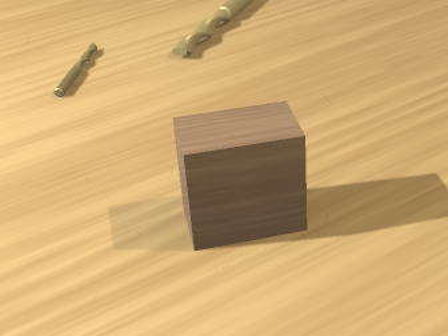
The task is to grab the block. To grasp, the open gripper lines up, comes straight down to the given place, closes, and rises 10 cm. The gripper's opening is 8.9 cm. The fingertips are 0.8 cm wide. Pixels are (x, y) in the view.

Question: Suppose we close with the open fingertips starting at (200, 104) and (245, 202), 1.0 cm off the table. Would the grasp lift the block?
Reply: No.
